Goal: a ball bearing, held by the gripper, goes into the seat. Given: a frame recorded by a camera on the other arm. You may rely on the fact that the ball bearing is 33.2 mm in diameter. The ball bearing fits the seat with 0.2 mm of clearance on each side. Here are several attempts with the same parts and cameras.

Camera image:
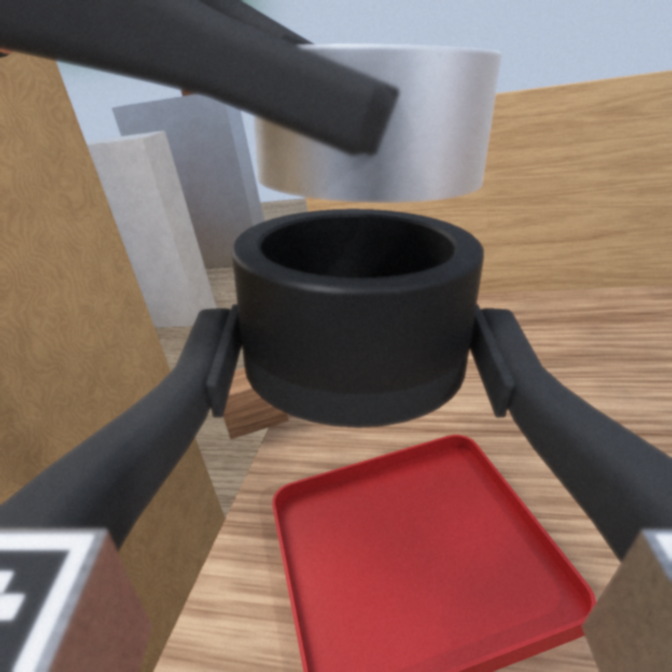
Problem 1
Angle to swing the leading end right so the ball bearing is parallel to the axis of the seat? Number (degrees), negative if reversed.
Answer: 1
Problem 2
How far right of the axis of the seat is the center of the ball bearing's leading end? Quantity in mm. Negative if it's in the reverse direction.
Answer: 1.6
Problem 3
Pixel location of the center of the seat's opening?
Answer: (356, 240)

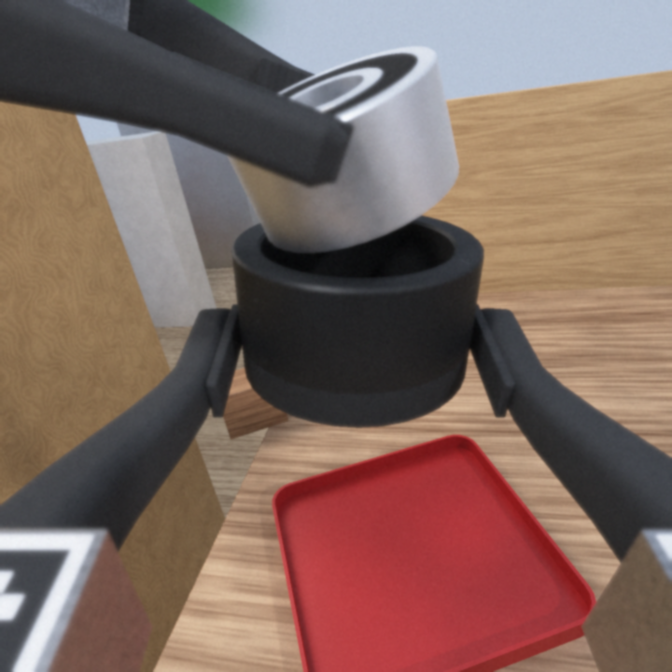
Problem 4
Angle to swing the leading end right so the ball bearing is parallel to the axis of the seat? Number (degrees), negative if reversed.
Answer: -19
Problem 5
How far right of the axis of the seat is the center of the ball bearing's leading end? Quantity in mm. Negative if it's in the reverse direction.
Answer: 0.0
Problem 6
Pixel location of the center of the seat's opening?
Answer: (356, 240)

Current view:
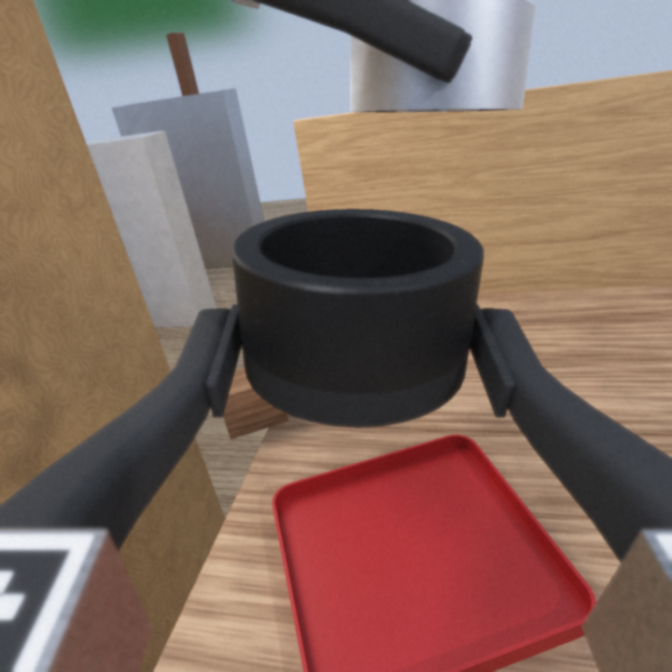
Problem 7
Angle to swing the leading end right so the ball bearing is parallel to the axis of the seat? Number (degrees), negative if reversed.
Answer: -1
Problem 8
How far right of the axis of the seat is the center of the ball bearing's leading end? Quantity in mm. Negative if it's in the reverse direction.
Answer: 12.7
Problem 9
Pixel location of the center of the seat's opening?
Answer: (356, 240)

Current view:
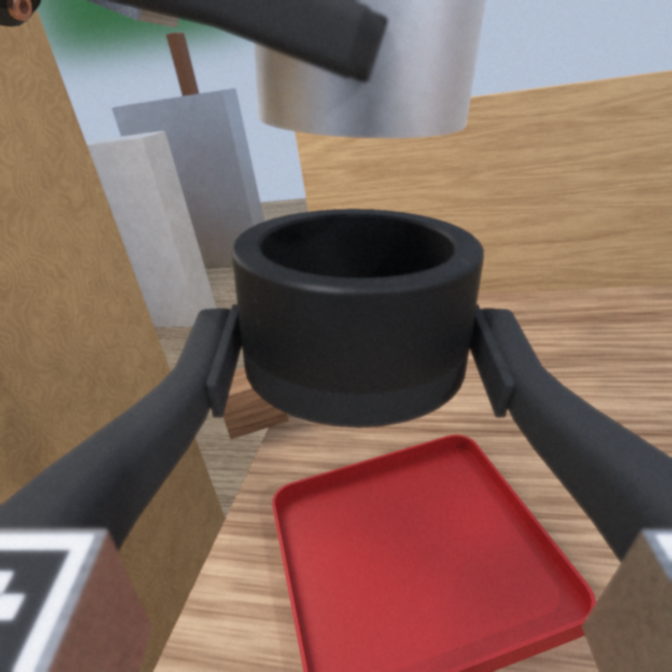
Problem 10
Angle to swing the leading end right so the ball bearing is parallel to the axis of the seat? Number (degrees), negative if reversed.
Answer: 2
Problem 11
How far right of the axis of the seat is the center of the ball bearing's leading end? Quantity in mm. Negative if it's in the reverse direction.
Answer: 0.3
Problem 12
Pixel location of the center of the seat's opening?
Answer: (356, 240)

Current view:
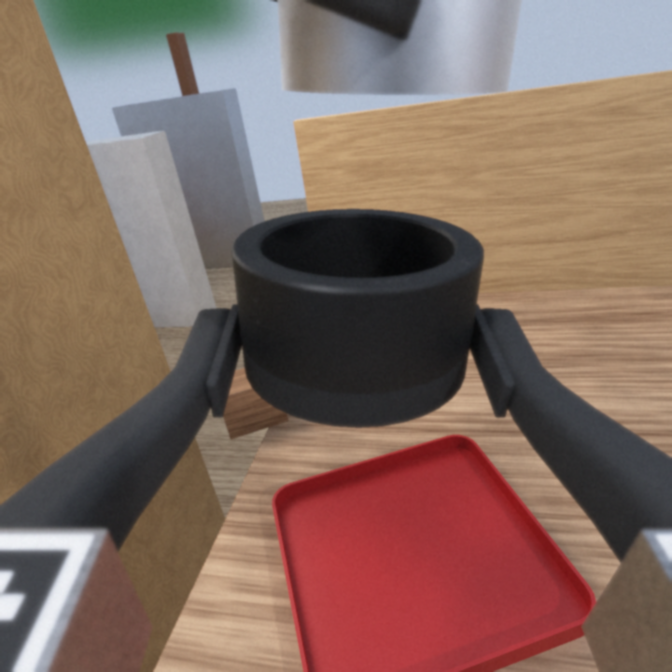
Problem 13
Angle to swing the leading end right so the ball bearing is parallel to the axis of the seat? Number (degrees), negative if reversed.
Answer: 0
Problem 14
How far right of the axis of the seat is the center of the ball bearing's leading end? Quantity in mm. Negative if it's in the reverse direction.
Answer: 4.8
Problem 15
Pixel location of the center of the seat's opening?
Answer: (356, 240)

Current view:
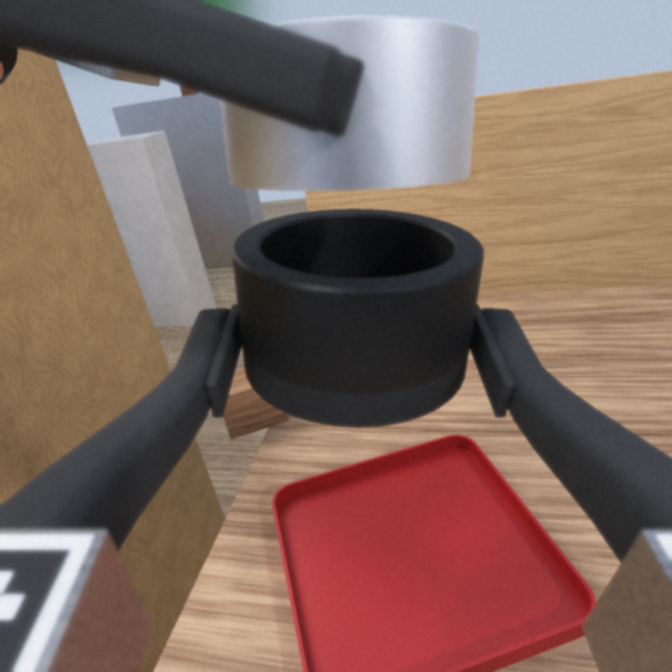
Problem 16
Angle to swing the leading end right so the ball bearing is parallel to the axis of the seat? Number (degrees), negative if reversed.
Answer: -2
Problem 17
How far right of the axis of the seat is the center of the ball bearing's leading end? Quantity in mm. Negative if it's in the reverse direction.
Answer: -1.5
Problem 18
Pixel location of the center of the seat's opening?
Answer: (356, 240)
